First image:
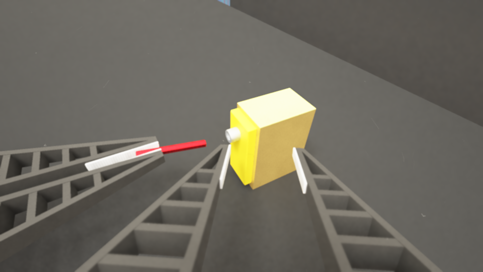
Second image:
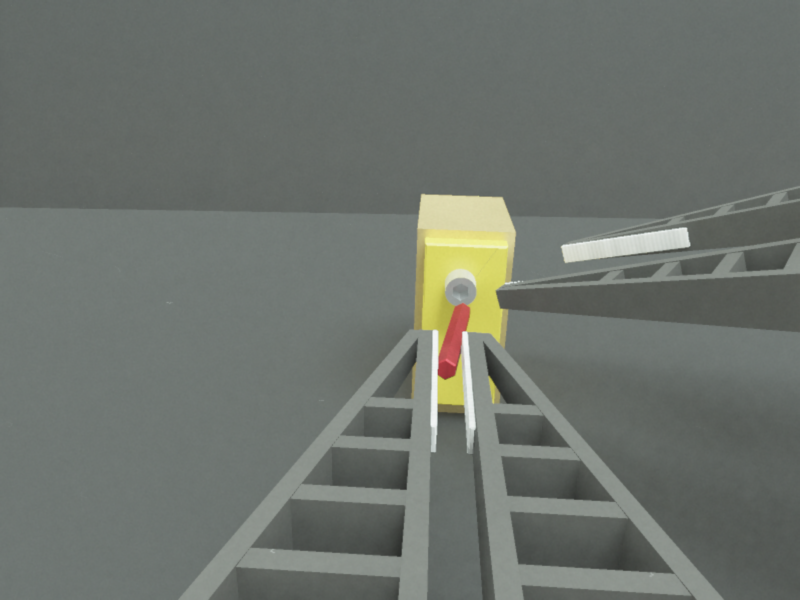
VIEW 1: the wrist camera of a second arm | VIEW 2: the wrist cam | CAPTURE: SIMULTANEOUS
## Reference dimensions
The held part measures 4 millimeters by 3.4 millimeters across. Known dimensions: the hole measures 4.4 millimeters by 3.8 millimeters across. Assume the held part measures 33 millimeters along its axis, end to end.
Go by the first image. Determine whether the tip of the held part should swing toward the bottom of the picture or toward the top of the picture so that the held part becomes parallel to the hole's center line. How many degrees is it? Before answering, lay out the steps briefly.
Tip at (205, 143)
30 mm back along its center line: (143, 153)
If it were straight, that would be at (146, 163)
The difference has a component of 9.7 px toward the top of the picture
At about 2.11 px/mm, that's 9.7 / 2.11 = 4.6 mm
Its rear end leans asin(4.6 / 30) = 9° that way, so its tip points toward the bottom of the picture
Final answer: 9° up
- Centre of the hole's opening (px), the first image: (228, 136)
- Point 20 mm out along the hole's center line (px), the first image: (193, 148)
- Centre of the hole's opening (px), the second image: (460, 292)
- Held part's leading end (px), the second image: (462, 311)
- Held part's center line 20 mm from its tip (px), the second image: (453, 342)
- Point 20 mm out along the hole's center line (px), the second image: (463, 327)
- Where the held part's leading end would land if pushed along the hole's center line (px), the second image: (460, 289)
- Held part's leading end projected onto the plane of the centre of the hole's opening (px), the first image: (228, 135)

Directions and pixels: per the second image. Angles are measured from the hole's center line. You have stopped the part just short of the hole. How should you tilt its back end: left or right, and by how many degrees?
Right, 6°

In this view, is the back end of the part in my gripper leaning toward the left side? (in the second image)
Yes
